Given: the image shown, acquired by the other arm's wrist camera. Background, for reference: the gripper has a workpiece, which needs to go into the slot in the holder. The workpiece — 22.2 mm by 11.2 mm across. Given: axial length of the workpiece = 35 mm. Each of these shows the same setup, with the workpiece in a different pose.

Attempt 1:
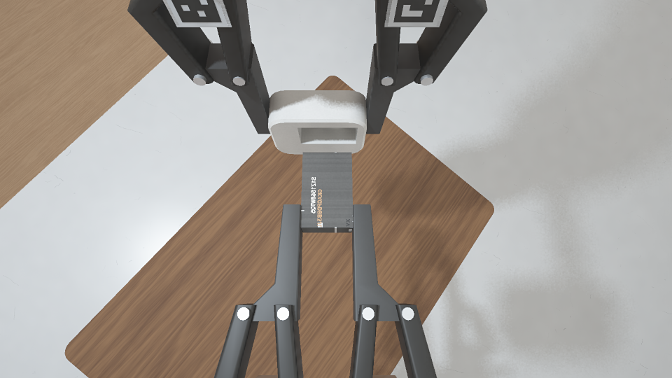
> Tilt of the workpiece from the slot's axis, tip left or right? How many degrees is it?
0 deg
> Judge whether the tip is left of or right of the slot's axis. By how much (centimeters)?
0.01 cm left

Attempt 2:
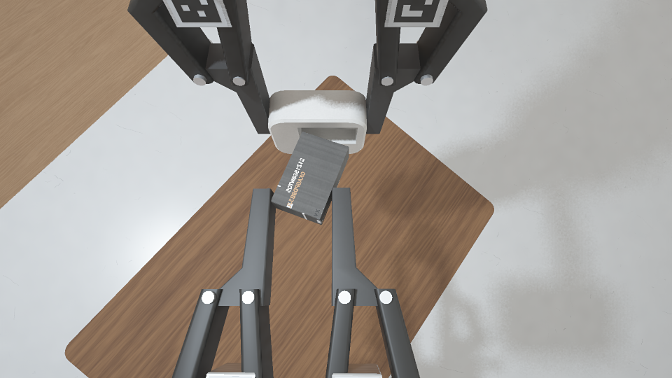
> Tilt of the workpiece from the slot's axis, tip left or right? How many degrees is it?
21 deg right
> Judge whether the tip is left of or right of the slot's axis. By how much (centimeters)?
0.08 cm left

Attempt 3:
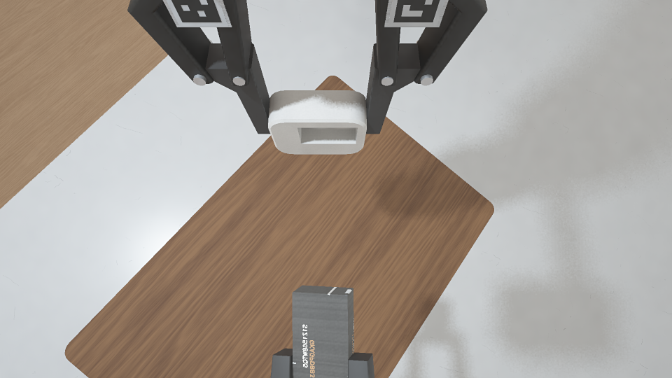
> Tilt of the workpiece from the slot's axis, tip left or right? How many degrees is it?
1 deg left
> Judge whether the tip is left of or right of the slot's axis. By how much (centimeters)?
0.14 cm left

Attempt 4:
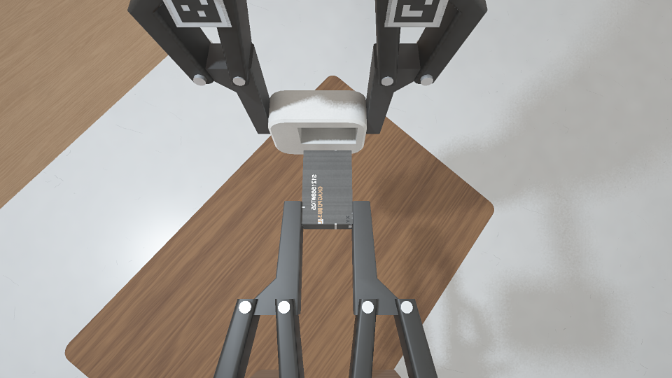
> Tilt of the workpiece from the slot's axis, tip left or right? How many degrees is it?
0 deg
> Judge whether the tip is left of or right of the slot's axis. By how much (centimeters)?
0.00 cm
